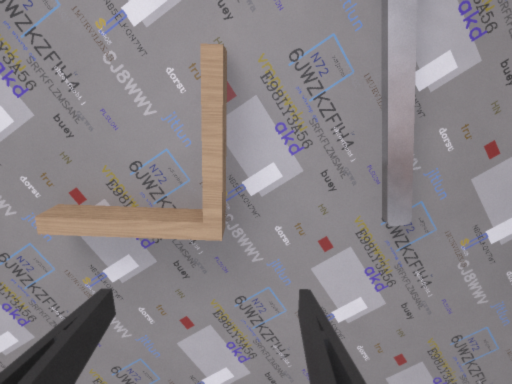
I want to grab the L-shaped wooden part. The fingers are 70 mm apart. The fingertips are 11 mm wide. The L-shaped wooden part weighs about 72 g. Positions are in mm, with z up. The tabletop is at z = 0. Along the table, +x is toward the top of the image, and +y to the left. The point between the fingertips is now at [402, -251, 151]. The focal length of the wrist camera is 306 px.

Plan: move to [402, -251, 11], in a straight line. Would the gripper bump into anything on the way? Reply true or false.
false
